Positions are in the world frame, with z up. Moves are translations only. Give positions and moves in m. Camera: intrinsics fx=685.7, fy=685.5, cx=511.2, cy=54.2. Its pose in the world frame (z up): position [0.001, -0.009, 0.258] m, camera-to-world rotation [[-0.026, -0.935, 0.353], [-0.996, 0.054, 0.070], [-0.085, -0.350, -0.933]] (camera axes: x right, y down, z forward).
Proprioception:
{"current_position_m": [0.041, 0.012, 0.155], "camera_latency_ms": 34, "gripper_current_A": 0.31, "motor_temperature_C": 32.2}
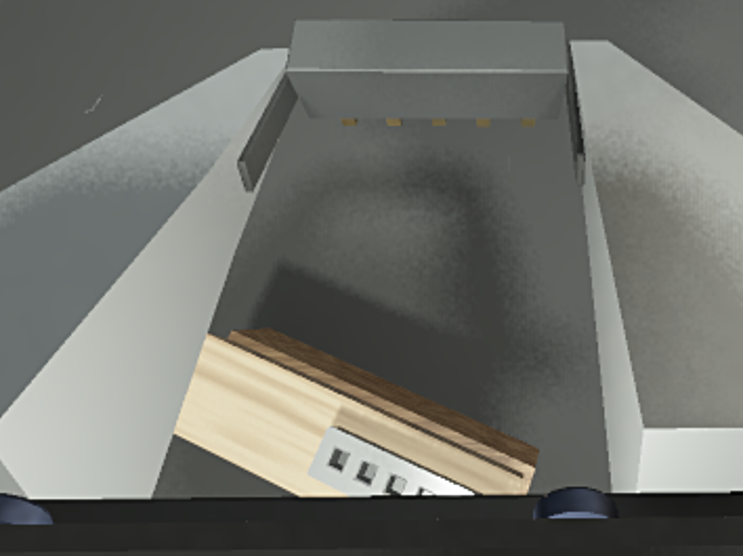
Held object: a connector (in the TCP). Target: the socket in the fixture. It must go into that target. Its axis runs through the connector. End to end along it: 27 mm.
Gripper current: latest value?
0.31 A
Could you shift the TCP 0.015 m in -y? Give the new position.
[0.041, -0.003, 0.155]
